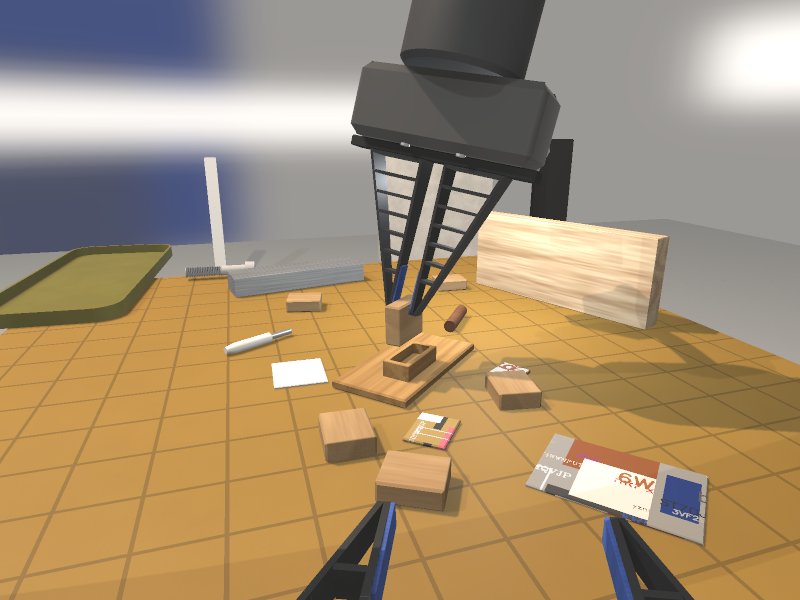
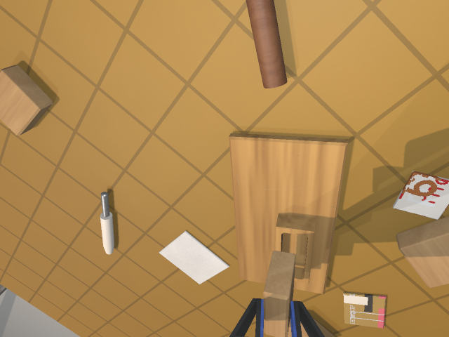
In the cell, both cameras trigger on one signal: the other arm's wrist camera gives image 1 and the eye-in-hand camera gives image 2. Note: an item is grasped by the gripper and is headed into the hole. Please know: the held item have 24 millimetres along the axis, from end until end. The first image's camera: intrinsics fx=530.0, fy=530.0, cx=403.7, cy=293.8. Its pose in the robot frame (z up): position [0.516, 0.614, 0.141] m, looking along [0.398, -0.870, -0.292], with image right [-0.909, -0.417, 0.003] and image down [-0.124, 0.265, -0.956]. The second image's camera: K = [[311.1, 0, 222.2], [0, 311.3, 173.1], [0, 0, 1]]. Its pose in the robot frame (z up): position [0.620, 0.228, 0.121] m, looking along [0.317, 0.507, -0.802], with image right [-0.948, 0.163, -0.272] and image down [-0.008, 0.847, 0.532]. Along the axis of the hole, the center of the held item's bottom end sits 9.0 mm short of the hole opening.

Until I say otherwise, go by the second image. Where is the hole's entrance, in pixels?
[293, 257]

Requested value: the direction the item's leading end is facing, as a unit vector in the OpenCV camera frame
[0.30, -0.53, 0.79]

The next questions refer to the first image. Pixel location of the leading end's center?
[404, 338]

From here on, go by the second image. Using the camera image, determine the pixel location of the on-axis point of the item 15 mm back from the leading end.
[278, 299]

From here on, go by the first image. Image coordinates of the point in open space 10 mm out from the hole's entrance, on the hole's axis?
[410, 337]

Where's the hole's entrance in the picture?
[410, 352]

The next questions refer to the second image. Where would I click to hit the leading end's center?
[283, 272]

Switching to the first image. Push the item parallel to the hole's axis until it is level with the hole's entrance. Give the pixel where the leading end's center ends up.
[404, 352]

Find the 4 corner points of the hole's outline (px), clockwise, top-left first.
[389, 359], [413, 342], [430, 346], [406, 363]

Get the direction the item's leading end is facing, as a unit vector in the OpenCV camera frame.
[0.02, 0.96, 0.28]

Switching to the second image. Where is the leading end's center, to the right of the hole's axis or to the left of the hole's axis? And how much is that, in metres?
0.0034 m left

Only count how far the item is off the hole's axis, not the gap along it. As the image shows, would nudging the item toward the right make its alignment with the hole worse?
No

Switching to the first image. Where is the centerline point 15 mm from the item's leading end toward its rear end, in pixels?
[404, 314]

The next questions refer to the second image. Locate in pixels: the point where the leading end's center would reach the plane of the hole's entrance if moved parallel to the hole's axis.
[285, 257]

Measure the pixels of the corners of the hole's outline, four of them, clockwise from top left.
[281, 232], [308, 235], [303, 279], [279, 275]

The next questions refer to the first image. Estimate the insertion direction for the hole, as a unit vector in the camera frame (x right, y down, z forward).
[0.00, 0.96, 0.29]

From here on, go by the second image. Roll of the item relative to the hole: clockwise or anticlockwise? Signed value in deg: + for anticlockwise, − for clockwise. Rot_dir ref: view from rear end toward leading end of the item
0

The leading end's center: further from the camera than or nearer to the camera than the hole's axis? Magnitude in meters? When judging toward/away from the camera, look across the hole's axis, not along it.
0.0012 m further
